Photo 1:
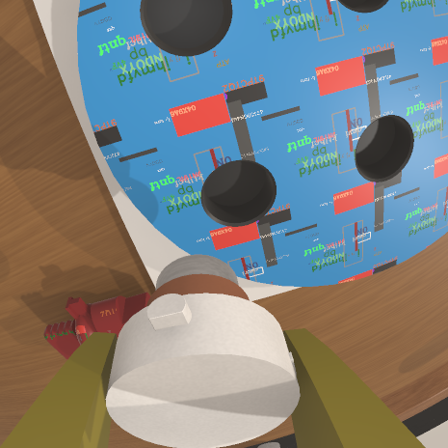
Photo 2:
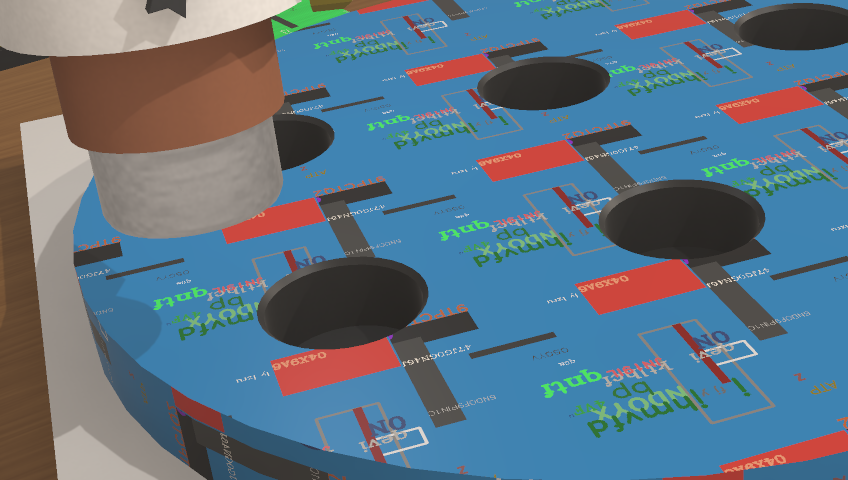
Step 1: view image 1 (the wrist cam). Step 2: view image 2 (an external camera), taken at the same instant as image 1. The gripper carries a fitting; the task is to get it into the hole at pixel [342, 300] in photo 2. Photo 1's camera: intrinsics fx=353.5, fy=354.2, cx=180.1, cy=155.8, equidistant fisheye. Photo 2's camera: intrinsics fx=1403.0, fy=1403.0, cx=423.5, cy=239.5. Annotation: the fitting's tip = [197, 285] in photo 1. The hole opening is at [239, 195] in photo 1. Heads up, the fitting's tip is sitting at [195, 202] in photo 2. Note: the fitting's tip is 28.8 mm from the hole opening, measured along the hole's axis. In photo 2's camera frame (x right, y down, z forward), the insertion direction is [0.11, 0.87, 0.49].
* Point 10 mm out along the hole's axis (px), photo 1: [243, 209]
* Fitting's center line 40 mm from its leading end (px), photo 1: [202, 389]
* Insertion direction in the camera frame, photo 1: [-0.01, -0.41, 0.91]
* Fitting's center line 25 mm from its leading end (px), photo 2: [160, 34]
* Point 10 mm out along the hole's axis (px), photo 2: [334, 248]
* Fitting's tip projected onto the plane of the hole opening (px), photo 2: [229, 367]
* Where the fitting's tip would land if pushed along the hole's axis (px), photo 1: [193, 233]

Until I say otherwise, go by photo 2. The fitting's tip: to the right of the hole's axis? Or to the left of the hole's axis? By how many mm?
Left, 19.4 mm

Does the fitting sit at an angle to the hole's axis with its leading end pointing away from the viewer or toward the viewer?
Toward

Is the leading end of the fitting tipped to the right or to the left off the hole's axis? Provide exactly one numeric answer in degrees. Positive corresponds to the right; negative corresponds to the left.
0

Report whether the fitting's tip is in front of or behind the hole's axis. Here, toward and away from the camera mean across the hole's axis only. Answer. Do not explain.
In front

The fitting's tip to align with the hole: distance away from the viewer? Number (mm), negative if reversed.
13.2
